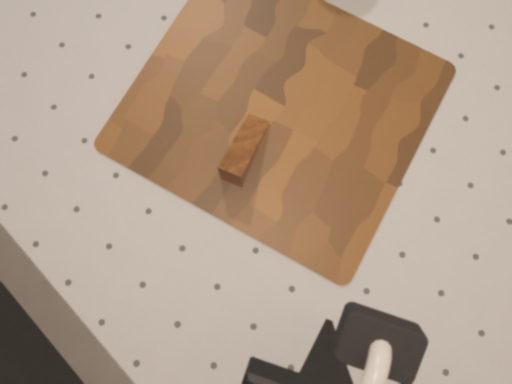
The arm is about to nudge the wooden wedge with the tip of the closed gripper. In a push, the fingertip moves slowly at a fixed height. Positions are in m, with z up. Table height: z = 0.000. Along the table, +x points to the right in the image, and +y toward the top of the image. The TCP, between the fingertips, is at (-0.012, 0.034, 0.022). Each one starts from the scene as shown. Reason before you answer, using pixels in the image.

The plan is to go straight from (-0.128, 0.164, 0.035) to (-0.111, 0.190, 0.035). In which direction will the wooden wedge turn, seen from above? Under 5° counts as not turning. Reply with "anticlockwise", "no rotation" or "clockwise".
Center of mass: (241, 155)
Path: (210, 190) to (227, 165)
Looking along the push, its line passes 0.002 m left of the center of mass.
That leaves almost no lever to turn it.
Answer: no rotation

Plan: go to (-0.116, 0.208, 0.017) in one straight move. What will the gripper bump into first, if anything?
Path of the gripper's tip: (327, 322) to (224, 153)
Height above the table: 0.022 m to 0.017 m
After 0.161 m, a finger hits the wooden wedge at (241, 182).
Answer: The wooden wedge

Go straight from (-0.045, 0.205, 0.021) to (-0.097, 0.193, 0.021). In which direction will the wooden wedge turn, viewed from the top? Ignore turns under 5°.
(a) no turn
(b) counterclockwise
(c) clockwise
Center of mass: (241, 155)
Path: (290, 155) to (242, 166)
Looking along the push, its line passes 0.013 m left of the center of mass.
Pushing on the left turns it clockwise.
Answer: c

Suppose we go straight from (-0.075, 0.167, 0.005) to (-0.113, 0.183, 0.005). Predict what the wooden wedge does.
Center of mass: (241, 155)
Path: (262, 192) to (227, 178)
Looking along the push, its line passes 0.027 m left of the center of mass.
Pushing on the left turns it clockwise.
Answer: It slides, and turns clockwise by about 25° (seen from above).

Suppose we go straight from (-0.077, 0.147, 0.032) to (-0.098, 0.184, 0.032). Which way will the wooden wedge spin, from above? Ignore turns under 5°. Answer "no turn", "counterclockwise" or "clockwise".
Center of mass: (241, 155)
Path: (261, 207) to (240, 171)
Looking along the push, its line passes 0.011 m left of the center of mass.
Pushing on the left turns it clockwise.
Answer: clockwise

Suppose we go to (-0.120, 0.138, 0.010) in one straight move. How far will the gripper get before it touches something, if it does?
Path of the gripper's tip: (327, 322) to (219, 219)
Height above the table: 0.022 m to 0.010 m
Nothing is in the way.
Answer: All the way

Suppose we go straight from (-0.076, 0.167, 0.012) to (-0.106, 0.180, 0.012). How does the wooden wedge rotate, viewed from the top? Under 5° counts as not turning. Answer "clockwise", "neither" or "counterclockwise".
Center of mass: (241, 155)
Path: (261, 191) to (233, 180)
Looking along the push, its line passes 0.027 m left of the center of mass.
Pushing on the left turns it clockwise.
Answer: clockwise

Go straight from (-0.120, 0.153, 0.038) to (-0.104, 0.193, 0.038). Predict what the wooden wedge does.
Center of mass: (241, 155)
Path: (218, 200) to (235, 161)
The line of the push goes through the center of mass.
That leaves almost no lever to turn it.
Answer: It slides along with almost no turn.
